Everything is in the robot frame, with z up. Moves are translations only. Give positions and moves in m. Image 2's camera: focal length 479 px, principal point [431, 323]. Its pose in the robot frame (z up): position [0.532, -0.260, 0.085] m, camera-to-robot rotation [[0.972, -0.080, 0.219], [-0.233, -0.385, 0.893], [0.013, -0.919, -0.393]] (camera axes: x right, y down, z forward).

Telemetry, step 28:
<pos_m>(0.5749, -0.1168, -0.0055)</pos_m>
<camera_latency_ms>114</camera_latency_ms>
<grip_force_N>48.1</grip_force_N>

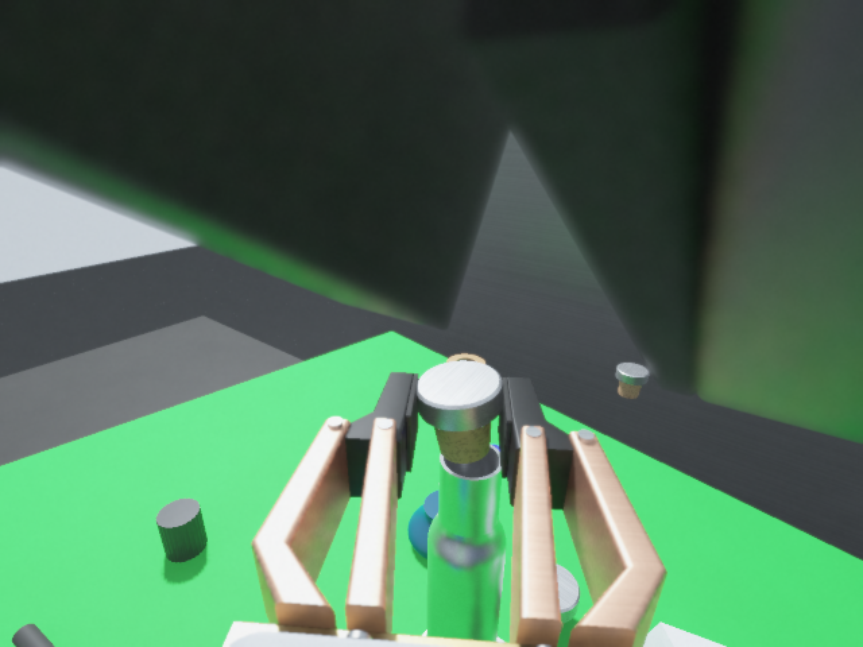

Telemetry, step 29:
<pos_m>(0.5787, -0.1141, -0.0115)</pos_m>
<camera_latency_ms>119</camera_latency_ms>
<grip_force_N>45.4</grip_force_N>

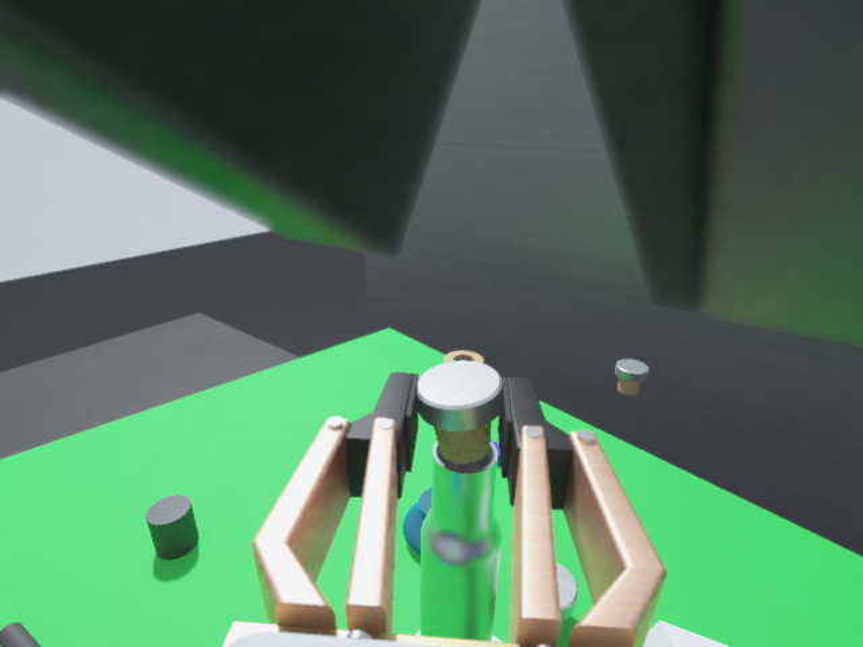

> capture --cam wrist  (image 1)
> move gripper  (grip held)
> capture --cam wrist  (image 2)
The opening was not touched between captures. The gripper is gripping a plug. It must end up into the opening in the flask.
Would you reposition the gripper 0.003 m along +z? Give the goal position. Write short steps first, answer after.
Now at (0.5787, -0.1141, -0.0115)
Move by (0.0000, 0.0000, 0.0030)
x: 0.5787 + 0.0000 = 0.5787
y: -0.1141 + 0.0000 = -0.1141
z: -0.0115 + 0.0030 = -0.0085
So: (0.5787, -0.1141, -0.0085)
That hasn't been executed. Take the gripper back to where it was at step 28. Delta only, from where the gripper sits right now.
(-0.0038, -0.0027, 0.0060)
